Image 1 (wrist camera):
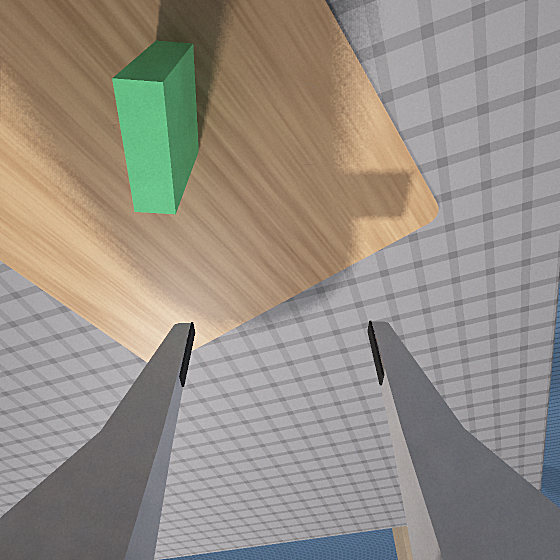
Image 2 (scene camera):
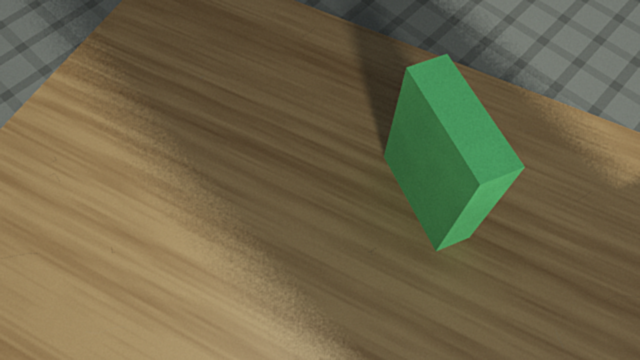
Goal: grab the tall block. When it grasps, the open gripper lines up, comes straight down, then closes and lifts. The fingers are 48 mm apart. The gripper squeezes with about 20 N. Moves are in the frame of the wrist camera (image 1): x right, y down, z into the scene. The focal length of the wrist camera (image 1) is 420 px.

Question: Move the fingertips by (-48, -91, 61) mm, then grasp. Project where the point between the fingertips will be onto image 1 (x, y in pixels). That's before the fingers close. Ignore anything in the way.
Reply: (166, 94)

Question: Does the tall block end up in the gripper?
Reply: Yes.

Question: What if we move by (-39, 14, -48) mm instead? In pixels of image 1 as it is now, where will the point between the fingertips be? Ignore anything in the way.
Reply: (44, 443)

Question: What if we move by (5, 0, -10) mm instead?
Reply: (299, 330)
